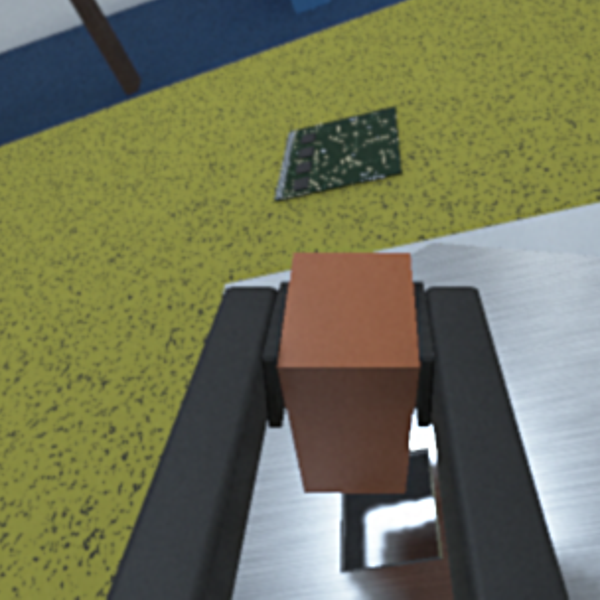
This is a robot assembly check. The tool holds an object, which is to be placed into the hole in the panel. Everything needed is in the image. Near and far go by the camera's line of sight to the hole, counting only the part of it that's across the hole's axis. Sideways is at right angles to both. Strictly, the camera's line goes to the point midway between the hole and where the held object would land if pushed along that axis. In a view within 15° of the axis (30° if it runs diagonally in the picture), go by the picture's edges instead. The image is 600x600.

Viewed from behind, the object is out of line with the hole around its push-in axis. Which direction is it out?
Clockwise
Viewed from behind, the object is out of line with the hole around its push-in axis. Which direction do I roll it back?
Counterclockwise
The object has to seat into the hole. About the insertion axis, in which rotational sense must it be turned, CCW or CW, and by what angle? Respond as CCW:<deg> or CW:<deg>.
CCW:2.4
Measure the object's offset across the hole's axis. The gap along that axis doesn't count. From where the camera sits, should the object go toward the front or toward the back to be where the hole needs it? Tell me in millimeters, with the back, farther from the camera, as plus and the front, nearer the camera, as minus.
-6 mm
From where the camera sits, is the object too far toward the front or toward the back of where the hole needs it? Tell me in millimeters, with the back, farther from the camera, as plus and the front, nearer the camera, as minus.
+6 mm
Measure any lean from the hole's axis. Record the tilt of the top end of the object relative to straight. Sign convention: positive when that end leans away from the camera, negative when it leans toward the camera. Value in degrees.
-12.6°
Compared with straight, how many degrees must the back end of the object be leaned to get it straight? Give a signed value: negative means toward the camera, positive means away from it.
+12.6°
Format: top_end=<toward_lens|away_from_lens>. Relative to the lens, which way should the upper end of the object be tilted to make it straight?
top_end=away_from_lens
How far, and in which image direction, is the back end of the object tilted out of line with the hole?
10.5° to the right
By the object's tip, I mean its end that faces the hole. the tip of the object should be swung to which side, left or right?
right
